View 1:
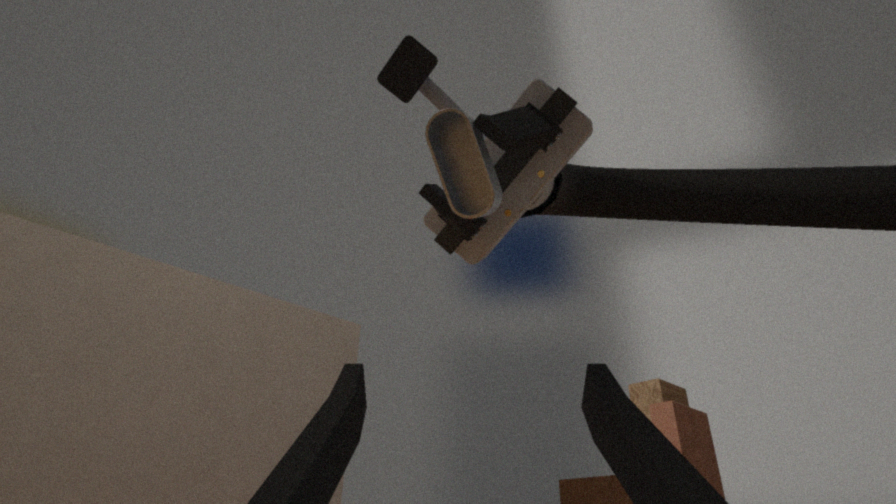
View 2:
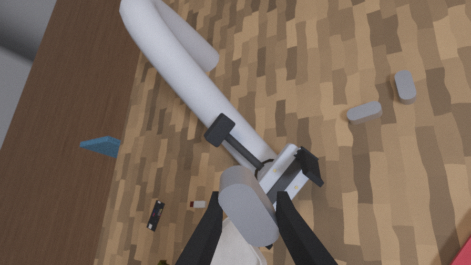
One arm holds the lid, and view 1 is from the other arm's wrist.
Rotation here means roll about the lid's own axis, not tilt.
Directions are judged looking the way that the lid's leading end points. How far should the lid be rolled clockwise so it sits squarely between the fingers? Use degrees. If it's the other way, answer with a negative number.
+29

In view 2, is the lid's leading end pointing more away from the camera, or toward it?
Away

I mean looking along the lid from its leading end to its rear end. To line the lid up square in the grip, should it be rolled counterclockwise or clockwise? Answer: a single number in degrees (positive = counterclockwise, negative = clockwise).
+29

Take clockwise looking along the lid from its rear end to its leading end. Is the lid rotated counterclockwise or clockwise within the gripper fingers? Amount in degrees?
Counterclockwise, 29°
